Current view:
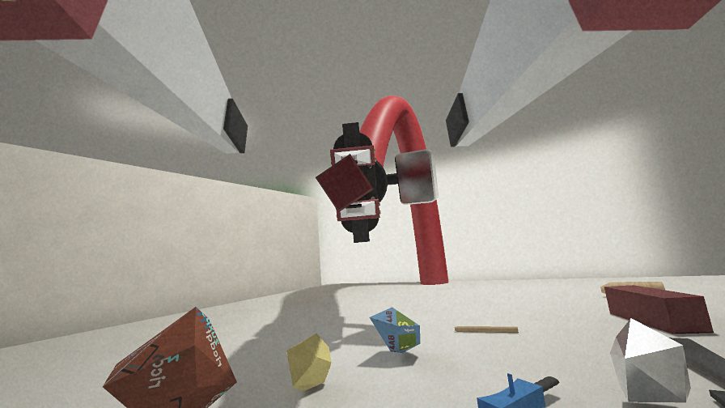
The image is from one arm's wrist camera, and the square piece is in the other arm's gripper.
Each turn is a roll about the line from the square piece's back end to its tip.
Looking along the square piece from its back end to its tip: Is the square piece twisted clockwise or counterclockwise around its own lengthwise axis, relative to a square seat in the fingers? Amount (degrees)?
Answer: Clockwise, 28°

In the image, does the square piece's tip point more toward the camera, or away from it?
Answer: Toward
